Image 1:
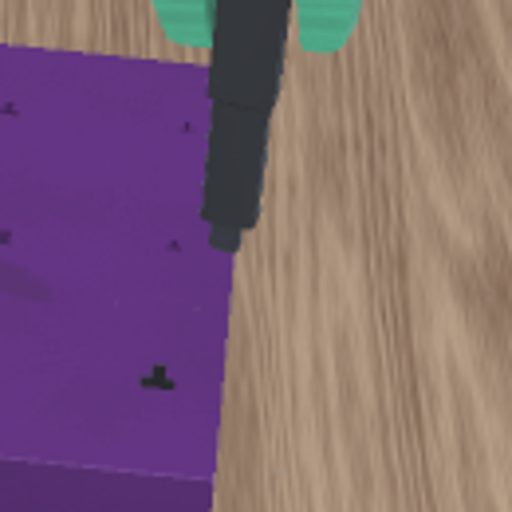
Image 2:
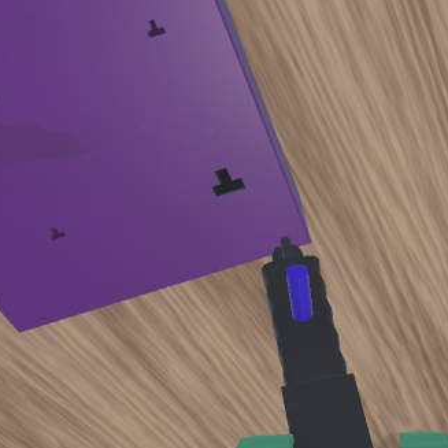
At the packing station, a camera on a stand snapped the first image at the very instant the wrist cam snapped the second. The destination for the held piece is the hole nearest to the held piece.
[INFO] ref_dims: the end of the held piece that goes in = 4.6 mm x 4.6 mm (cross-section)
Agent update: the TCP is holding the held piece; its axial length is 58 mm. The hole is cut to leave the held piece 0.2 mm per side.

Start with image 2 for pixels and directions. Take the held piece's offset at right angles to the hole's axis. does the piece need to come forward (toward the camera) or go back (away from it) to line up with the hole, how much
back, 5.9 mm

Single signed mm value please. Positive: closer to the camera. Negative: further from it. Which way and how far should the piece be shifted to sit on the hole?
-5.9

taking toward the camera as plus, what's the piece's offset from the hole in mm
+5.9 mm

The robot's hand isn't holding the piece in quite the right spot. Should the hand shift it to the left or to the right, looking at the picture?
It should shift it to the left.

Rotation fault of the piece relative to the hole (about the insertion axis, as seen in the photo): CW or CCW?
CW
